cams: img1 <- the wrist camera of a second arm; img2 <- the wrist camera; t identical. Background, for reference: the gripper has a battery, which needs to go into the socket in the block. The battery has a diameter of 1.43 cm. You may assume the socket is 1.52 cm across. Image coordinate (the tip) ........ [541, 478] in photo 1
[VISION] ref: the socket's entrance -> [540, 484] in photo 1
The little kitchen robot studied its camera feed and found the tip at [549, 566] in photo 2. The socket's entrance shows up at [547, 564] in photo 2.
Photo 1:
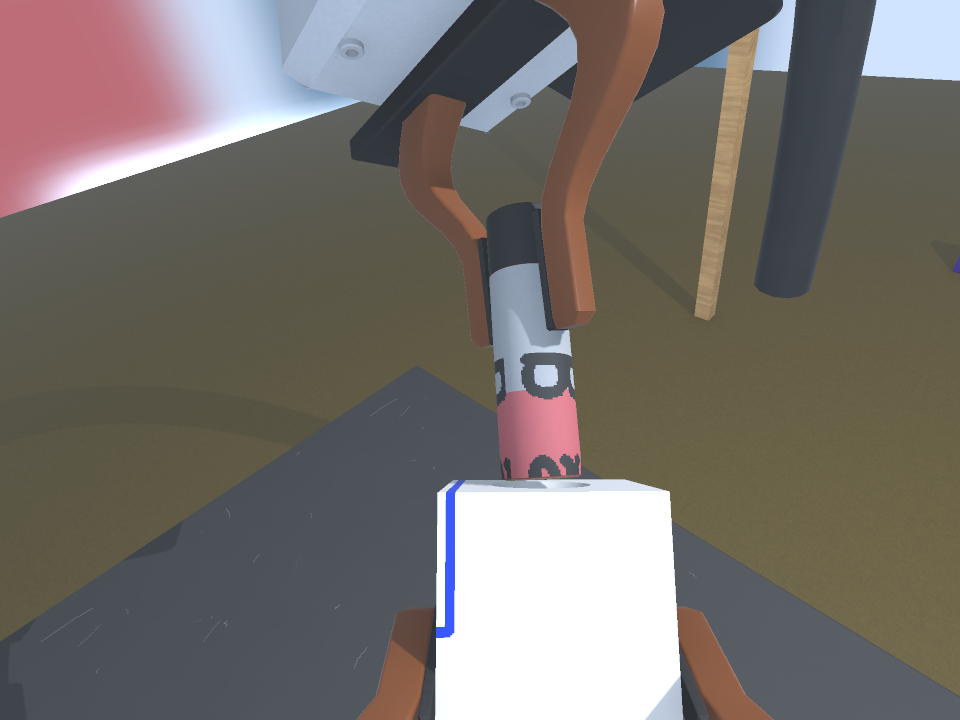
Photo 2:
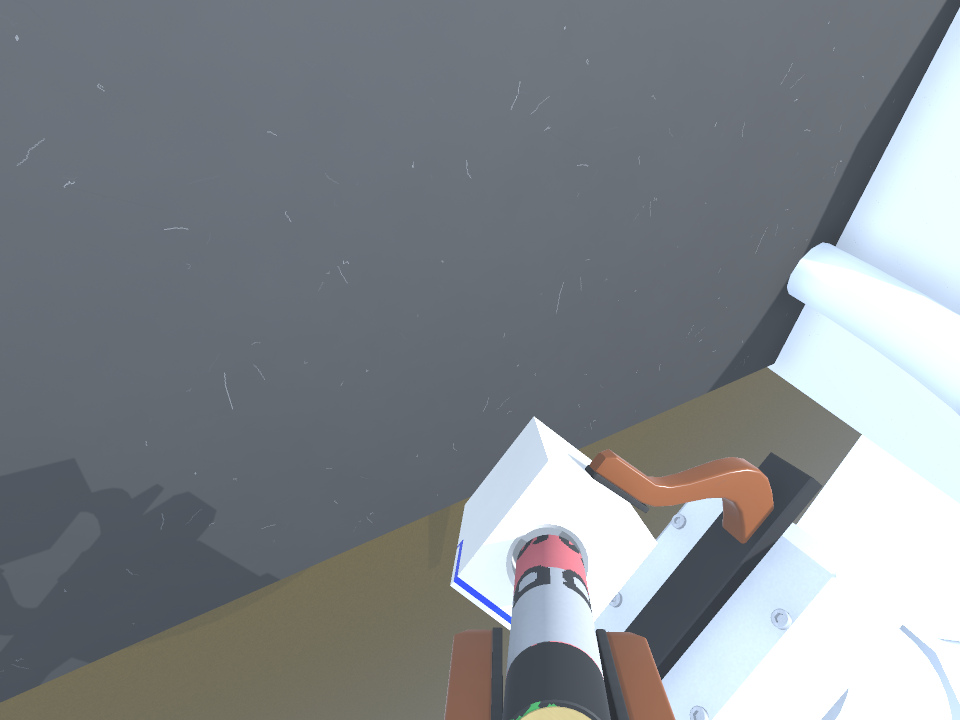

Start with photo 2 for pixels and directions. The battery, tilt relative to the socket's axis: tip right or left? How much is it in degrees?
Right, 4°

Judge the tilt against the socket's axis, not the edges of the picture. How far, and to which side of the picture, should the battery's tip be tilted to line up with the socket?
4° to the left
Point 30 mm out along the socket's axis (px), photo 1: [536, 319]
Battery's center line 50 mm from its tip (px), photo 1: [522, 218]
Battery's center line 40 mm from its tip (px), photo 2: [555, 699]
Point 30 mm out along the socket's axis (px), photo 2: [563, 649]
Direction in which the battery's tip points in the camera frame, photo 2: [0.09, -0.08, 0.99]
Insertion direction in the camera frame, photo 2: [0.02, -0.07, 1.00]
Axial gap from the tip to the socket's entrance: 1.0 mm
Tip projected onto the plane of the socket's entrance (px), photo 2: [549, 564]
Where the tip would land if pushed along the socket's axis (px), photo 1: [541, 484]
